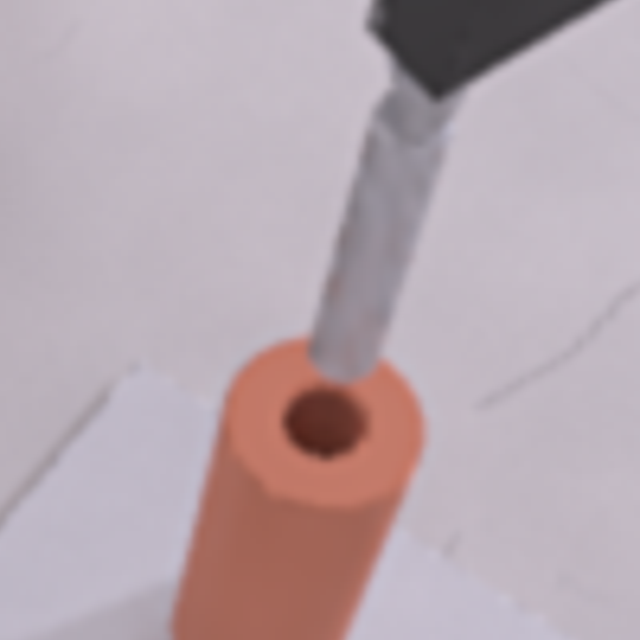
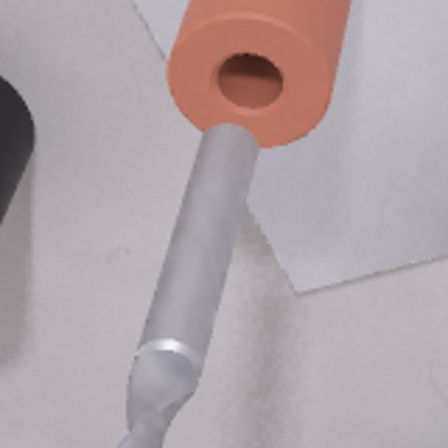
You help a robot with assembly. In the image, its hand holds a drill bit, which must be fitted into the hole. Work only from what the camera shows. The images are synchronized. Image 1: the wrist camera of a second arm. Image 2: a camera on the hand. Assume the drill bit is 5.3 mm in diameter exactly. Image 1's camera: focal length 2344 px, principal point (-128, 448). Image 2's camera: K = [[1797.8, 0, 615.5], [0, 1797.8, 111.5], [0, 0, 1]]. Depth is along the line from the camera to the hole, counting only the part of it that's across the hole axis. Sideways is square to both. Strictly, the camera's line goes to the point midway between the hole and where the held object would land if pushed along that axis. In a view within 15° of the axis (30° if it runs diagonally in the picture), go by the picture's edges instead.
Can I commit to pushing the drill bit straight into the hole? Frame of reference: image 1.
Yes. It's lined up and straight, so guide it straight in.
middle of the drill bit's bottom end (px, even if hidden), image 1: (342, 355)
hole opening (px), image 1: (324, 420)
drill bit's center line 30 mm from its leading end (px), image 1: (416, 111)
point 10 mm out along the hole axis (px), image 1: (345, 354)
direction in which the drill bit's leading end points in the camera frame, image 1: [0.02, 0.48, 0.88]
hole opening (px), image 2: (249, 84)
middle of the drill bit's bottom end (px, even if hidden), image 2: (230, 143)
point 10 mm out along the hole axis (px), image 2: (232, 145)
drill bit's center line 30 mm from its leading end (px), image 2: (166, 372)
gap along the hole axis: 9.6 mm
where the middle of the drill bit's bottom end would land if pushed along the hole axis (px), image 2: (247, 84)
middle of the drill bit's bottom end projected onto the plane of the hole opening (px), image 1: (322, 418)
